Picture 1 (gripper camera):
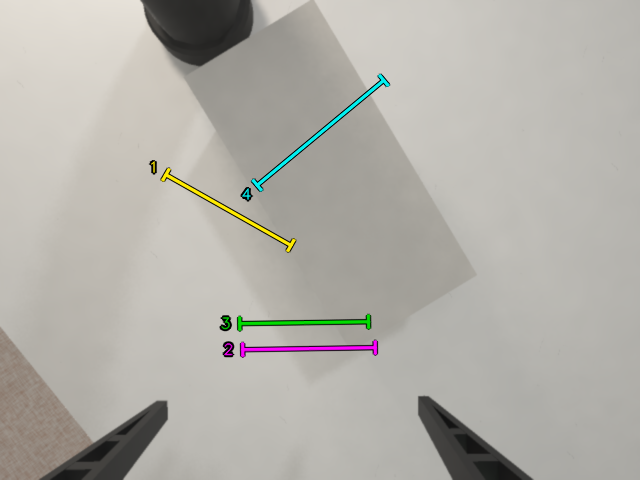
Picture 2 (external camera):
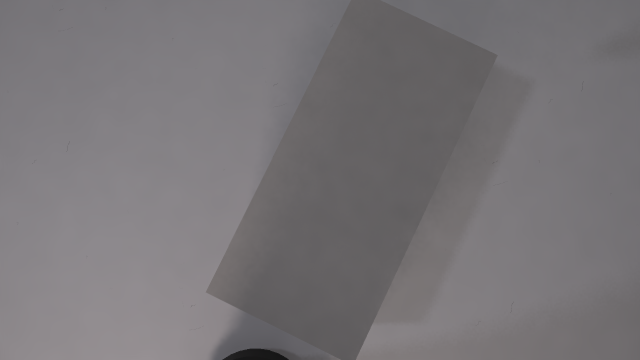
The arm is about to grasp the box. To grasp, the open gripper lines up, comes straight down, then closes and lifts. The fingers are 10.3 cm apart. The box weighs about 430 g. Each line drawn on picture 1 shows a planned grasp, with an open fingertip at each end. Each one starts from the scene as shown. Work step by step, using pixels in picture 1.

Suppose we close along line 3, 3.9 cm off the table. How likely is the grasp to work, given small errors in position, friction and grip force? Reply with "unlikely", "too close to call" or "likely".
Open fingertips: (239, 323) and (368, 321)
Way in: a finger hits the box at (379, 334).
Answer: unlikely

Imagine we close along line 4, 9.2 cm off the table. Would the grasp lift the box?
Open fingertips: (257, 185) and (383, 80)
Way in: clear.
Between the pads: nothing. They close 0.8 cm short of it.
Answer: No.
